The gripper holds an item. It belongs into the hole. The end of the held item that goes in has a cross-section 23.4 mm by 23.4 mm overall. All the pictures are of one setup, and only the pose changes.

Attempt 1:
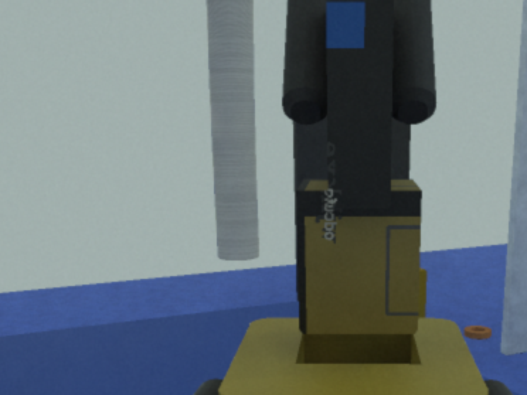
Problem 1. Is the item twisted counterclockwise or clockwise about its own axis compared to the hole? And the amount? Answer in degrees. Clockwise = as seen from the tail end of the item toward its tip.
0.0°

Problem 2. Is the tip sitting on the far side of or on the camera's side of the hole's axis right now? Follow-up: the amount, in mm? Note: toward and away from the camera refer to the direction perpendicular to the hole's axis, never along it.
0.0 mm

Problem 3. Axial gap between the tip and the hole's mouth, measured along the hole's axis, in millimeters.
5.8 mm

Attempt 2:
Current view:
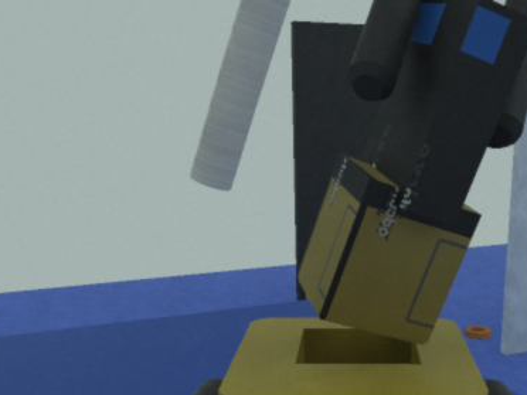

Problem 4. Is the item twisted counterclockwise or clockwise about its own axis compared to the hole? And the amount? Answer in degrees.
16.0° counterclockwise

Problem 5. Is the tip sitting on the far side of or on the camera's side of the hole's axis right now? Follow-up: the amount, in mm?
2.8 mm to the camera's side

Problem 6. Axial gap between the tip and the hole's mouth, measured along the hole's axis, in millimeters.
8.3 mm

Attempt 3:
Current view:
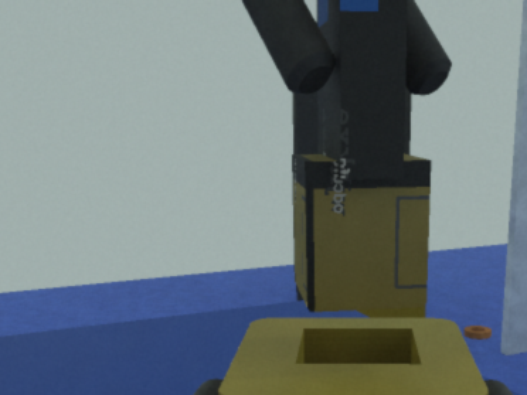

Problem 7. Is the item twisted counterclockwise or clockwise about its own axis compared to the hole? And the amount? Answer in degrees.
10.2° counterclockwise

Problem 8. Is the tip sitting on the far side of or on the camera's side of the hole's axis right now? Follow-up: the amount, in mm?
2.3 mm to the camera's side

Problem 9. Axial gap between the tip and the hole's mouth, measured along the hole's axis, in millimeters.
11.3 mm
